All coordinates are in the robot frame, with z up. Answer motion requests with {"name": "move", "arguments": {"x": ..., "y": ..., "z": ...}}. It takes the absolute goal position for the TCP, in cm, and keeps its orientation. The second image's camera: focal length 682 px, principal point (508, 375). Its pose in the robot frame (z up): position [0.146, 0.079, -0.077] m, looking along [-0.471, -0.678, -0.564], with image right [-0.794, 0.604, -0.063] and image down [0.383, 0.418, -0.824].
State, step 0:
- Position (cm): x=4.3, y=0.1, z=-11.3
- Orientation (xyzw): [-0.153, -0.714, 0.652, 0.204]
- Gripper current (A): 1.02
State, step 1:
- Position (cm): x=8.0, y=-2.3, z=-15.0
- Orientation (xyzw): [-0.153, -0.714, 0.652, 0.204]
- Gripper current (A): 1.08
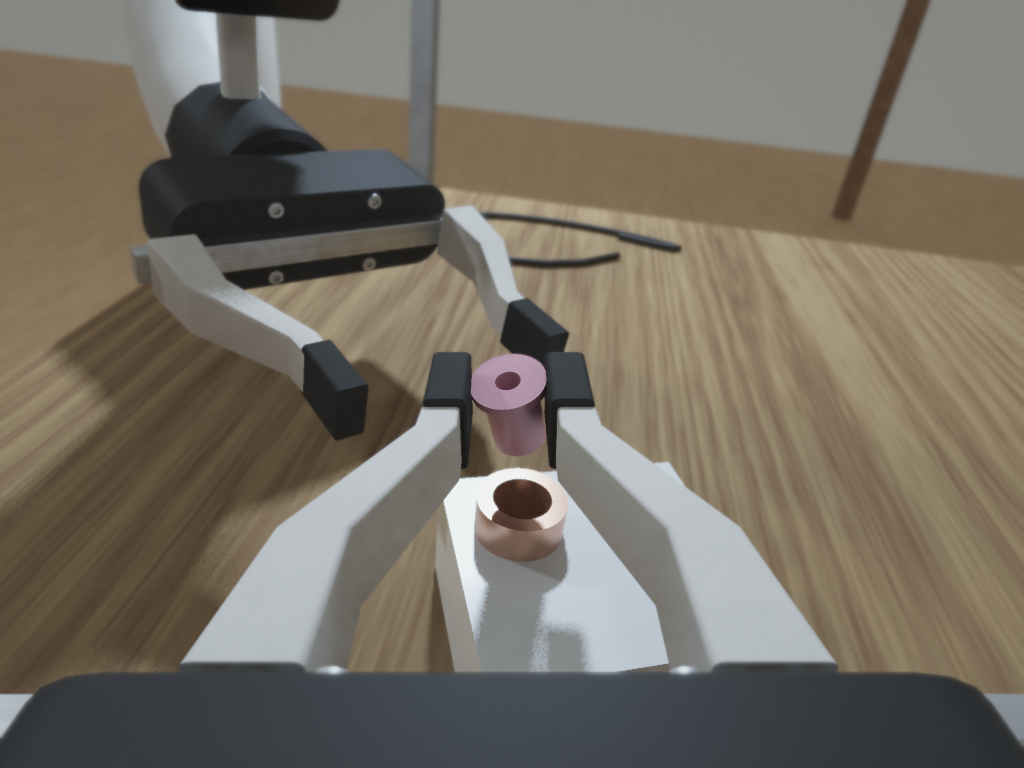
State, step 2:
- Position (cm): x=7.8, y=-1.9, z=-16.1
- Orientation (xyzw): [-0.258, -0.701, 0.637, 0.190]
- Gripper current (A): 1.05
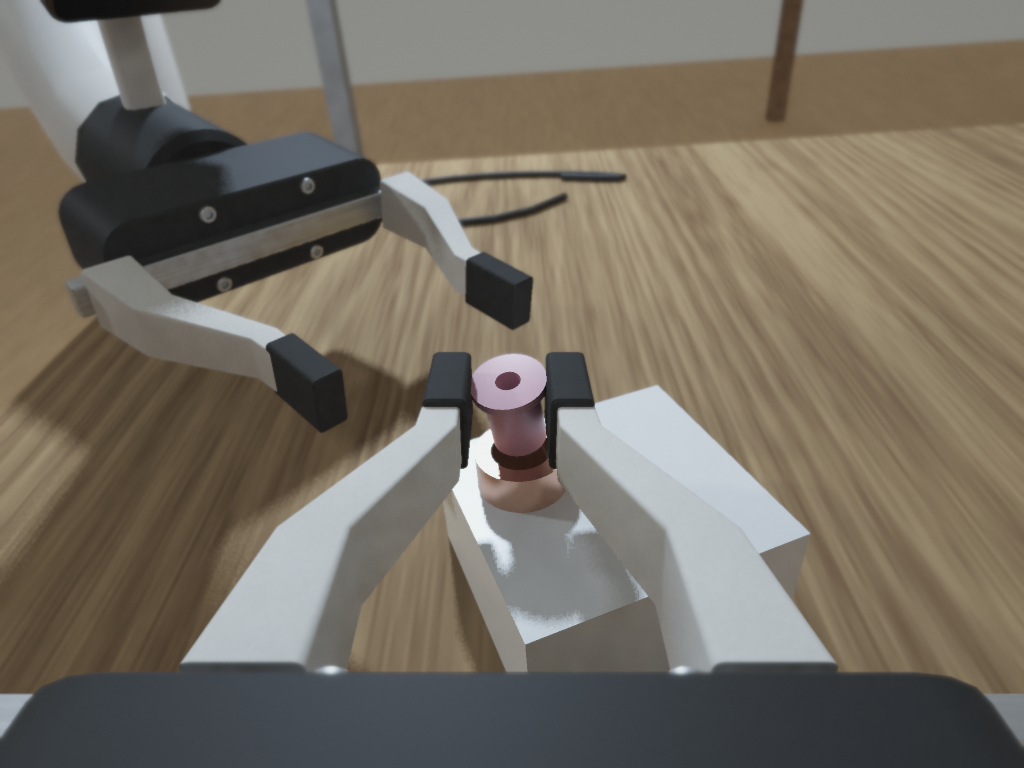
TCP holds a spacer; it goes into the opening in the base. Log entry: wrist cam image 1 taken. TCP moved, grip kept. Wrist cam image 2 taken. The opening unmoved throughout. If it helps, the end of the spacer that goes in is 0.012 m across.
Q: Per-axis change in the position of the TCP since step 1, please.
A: x=-0.2, y=0.4, z=-1.1
